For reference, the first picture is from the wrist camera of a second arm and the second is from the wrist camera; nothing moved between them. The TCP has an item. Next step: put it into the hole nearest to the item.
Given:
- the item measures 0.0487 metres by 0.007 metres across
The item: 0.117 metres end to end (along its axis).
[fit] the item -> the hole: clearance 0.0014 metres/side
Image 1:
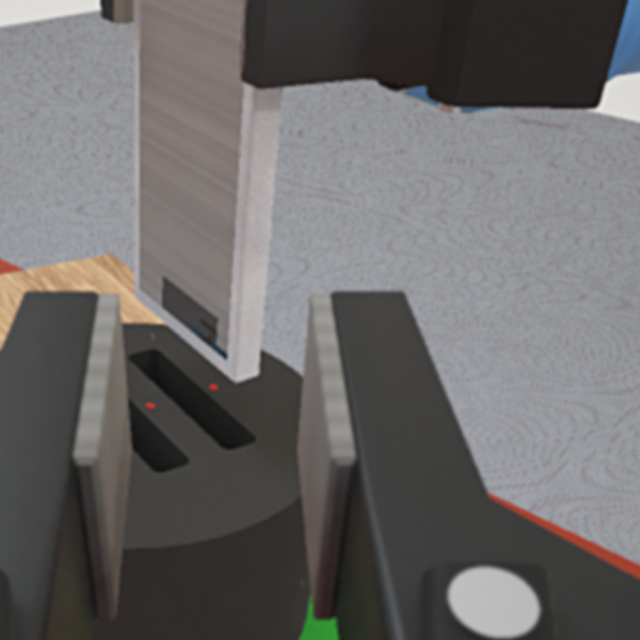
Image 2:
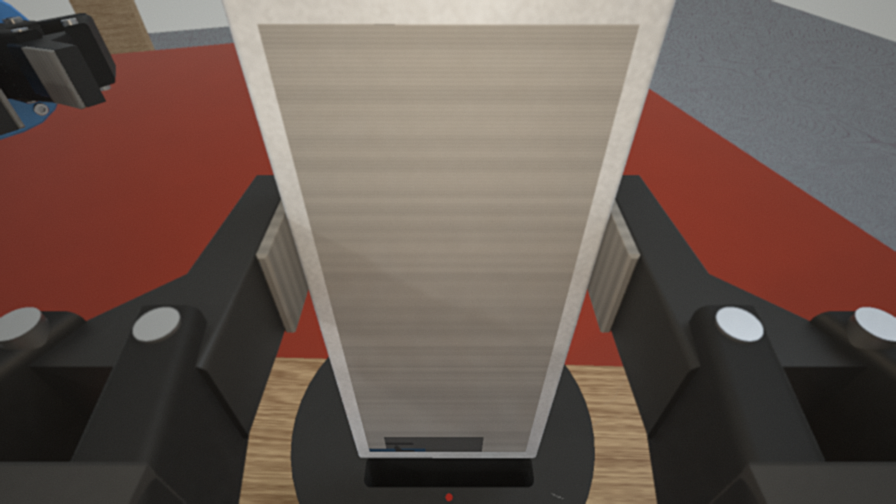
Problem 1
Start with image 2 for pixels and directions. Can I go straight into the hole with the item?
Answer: Yes. It's lined up and straight, so guide it straight in.
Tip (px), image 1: (192, 338)
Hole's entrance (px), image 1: (188, 395)
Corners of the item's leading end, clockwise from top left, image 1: (139, 302), (155, 298), (252, 378), (235, 383)
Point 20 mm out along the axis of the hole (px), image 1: (190, 326)
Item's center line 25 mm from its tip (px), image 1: (196, 242)
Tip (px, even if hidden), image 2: (447, 447)
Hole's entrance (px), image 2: (449, 470)
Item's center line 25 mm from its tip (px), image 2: (447, 401)
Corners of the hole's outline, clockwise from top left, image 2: (367, 454), (530, 454), (535, 487), (362, 487)
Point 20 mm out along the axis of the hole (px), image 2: (449, 441)
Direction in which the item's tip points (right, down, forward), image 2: [0.00, 0.73, 0.68]
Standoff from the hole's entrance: 17 mm
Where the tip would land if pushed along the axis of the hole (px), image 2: (447, 471)
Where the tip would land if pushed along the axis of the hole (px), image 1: (190, 396)
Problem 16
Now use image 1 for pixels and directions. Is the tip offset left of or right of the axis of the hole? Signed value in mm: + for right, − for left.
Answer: 1
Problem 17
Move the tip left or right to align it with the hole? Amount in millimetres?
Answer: 1 mm left
